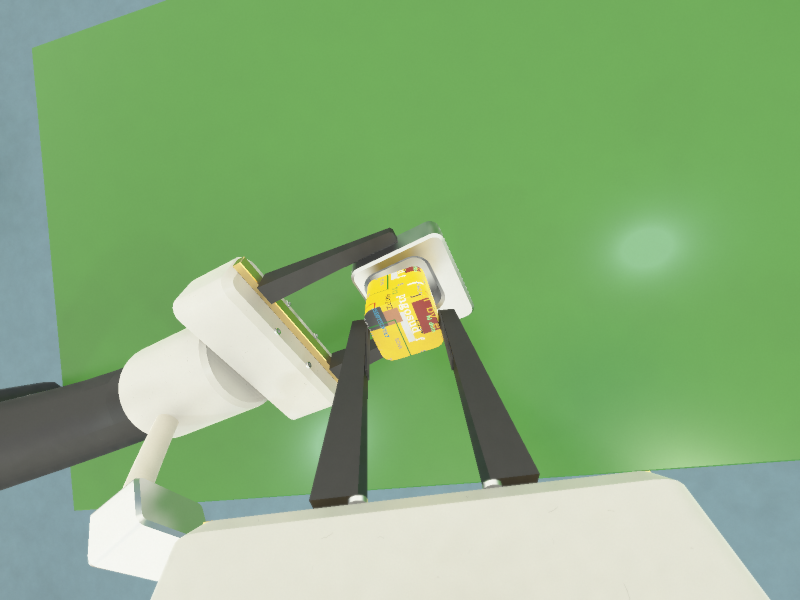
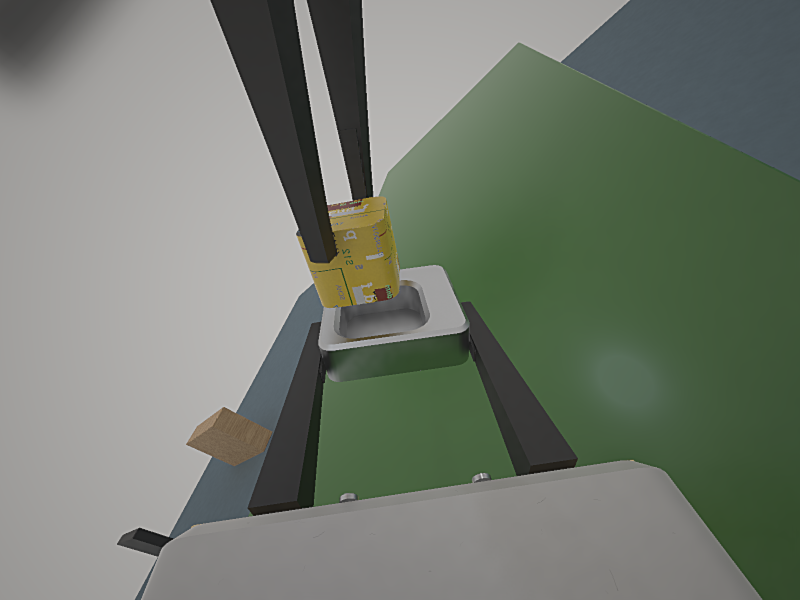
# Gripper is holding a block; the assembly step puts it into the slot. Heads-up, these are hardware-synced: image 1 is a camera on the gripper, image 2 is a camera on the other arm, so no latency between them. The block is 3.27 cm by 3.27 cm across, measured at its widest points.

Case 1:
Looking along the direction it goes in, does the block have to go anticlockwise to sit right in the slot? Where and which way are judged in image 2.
Yes
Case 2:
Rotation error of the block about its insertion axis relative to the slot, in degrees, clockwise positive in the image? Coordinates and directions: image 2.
+6.3
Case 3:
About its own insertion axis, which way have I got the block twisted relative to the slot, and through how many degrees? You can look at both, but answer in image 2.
Clockwise, through 6.3 degrees.
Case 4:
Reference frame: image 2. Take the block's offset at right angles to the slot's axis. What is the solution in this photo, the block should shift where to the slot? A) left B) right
B
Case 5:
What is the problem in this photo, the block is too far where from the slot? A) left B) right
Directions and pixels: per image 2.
A
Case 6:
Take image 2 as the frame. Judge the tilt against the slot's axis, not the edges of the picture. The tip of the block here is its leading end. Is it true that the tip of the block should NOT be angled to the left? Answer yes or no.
no
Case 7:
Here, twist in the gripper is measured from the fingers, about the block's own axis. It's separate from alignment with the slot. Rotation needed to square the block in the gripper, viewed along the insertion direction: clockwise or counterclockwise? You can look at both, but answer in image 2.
Clockwise
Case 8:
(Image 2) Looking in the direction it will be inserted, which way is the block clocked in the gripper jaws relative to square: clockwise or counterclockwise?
Counterclockwise
